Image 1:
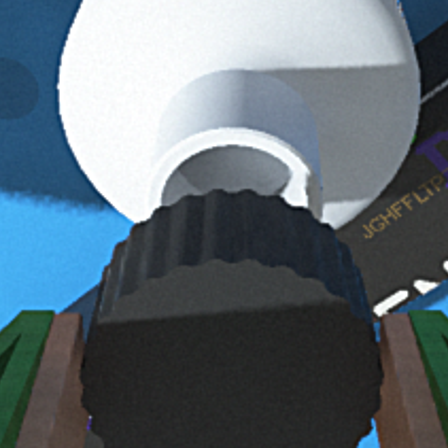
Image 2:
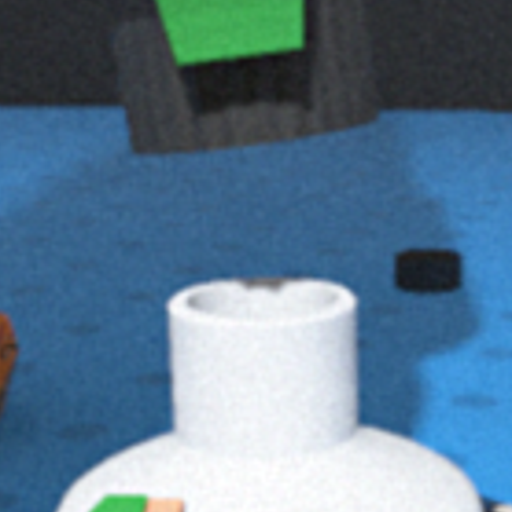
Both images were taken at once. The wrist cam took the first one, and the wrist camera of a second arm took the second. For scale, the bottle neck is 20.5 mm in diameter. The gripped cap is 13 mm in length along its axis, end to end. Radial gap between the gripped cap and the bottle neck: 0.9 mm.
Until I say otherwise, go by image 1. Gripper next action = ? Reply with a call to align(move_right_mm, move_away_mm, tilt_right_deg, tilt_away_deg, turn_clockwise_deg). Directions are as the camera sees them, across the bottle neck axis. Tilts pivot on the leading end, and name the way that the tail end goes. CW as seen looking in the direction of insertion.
align(-0.3, 0.0, -1, 7, 0)
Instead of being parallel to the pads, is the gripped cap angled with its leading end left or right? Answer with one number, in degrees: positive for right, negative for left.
0
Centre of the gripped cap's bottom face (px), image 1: x=231, y=308
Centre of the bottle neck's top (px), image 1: x=233, y=208
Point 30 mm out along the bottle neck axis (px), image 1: x=224, y=398
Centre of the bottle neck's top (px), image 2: x=262, y=298
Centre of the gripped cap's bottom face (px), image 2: x=256, y=135
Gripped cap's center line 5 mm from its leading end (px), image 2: x=249, y=87
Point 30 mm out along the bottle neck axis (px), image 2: x=252, y=15
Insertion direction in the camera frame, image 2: [0.01, 0.96, 0.29]
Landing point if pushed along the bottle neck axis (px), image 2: x=262, y=297
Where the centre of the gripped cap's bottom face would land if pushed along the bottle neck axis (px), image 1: x=236, y=208
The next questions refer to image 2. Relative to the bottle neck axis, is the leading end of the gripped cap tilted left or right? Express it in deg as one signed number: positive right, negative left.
+7
